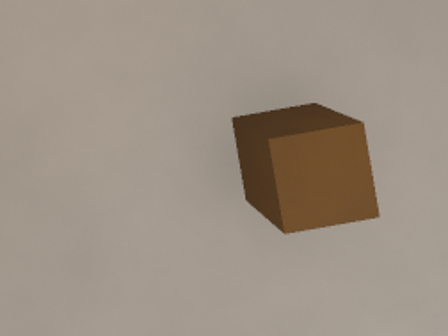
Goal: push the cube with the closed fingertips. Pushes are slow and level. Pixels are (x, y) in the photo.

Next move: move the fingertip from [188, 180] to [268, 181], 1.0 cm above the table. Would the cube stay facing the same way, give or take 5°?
No
